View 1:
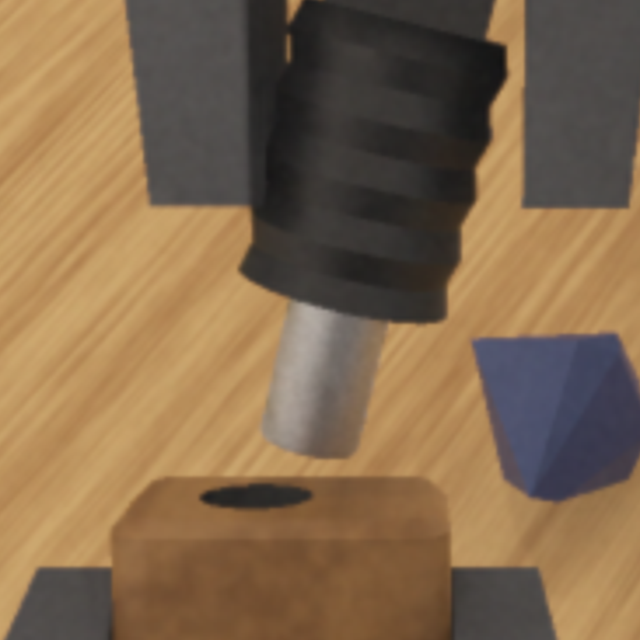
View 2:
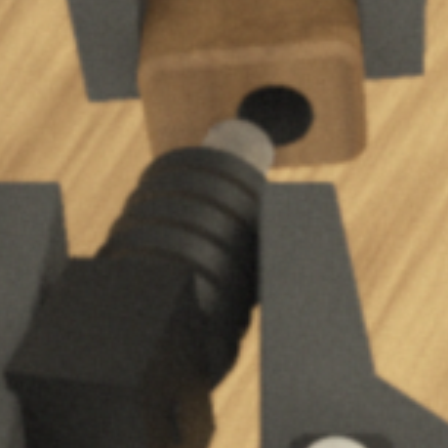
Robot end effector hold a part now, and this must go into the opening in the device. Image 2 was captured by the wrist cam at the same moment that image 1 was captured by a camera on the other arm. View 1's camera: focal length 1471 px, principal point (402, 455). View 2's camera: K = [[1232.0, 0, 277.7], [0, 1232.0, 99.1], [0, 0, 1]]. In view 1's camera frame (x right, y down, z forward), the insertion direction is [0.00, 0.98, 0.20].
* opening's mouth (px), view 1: (256, 496)
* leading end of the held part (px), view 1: (308, 442)
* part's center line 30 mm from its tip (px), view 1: (405, 21)
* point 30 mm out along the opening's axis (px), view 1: (248, 67)
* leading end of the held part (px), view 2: (240, 148)
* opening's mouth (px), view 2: (275, 116)
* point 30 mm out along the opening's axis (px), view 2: (278, 327)
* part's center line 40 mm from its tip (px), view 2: (105, 431)
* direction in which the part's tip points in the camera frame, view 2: [0.23, -0.50, 0.83]
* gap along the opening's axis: 3.8 mm
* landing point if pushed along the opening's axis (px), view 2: (240, 126)
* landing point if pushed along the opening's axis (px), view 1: (309, 493)
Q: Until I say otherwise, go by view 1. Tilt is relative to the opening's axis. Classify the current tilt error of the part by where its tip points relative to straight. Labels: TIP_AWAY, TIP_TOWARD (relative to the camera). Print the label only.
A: TIP_AWAY
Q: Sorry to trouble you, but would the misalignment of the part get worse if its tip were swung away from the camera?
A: Yes
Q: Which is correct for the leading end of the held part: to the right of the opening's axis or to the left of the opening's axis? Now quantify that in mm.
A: right, 3.8 mm
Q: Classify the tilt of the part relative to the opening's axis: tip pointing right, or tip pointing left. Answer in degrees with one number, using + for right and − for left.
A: -13
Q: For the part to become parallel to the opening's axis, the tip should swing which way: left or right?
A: right
